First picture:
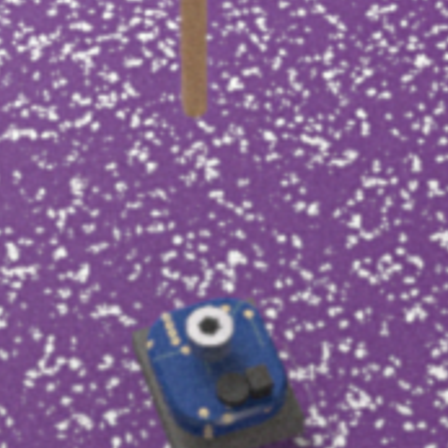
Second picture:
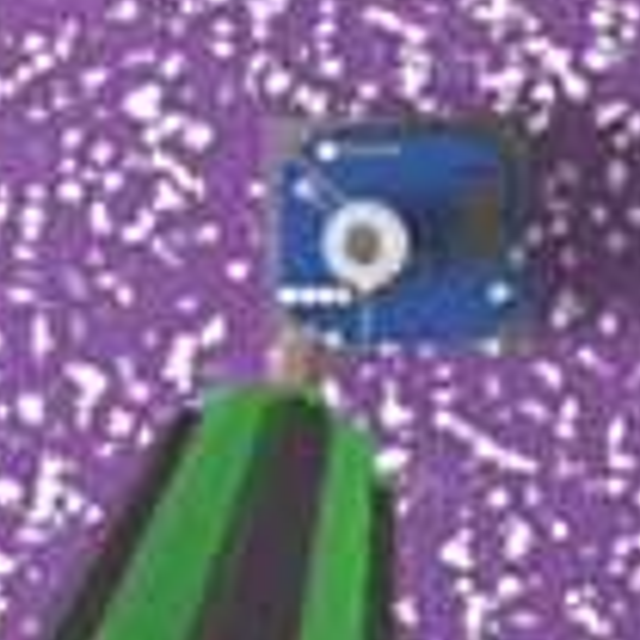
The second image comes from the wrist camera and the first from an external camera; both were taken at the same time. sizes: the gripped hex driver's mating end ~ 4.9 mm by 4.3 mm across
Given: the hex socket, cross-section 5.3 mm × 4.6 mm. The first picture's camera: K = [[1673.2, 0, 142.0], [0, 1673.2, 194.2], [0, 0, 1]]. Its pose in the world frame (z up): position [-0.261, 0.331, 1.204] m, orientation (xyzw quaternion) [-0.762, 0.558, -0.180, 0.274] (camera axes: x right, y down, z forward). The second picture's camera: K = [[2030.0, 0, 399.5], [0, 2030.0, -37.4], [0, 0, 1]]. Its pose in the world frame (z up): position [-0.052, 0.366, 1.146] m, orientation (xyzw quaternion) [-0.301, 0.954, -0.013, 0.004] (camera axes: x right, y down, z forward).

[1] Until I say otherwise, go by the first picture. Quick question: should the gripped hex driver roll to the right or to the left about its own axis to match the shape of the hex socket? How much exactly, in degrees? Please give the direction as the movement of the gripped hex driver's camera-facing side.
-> Hard to tell from this view: probably between 24 deg left and 9 deg right. A closer look or another angle would help.

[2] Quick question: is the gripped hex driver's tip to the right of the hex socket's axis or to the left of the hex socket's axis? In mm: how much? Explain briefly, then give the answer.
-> Leading end at [194, 109], hex socket at [209, 326]
Gap along the axis ≈ 68.4 mm
Pushed straight in, it lands at [197, 313]
Its miss has a component of 12.6 px to the left
Scale that way ≈ 4.53 px/mm
Offset = 12.6 / 4.53 = 2.8 mm
Answer: Left, 2.8 mm

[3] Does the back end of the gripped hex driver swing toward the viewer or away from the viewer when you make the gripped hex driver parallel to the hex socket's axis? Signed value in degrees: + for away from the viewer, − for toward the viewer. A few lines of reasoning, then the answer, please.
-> If it were straight, the gripped hex driver would be seen about 41° from end-on
It's seen about 41° from end-on
Its back end leans 41 - 41 = 0°
Answer: 0

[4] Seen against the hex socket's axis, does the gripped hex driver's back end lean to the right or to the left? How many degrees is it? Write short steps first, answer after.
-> Leading end at [194, 109]
20 mm back along its center line: [193, 36]
If it were straight, that would be at [193, 36]
The difference has a component of 0.0 px to the left
At about 5.55 px/mm, that's 0.0 / 5.55 = 0.0 mm
Its back end leans asin(0.0 / 20) = 0° that way
Answer: 0 deg

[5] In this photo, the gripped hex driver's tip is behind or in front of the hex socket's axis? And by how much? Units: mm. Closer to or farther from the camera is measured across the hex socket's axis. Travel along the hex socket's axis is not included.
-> Behind, 3.4 mm
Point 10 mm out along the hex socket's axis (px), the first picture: [209, 300]
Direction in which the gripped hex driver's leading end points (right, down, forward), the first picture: [0.03, 0.62, 0.78]
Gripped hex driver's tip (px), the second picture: [305, 349]
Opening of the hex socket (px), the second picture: [365, 244]
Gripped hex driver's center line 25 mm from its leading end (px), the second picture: [290, 402]
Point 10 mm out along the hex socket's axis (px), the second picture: [363, 254]
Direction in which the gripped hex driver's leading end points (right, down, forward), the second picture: [0.00, 0.03, 1.00]
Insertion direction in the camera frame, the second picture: [0.00, 0.03, 1.00]
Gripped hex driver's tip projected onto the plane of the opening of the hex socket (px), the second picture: [331, 257]
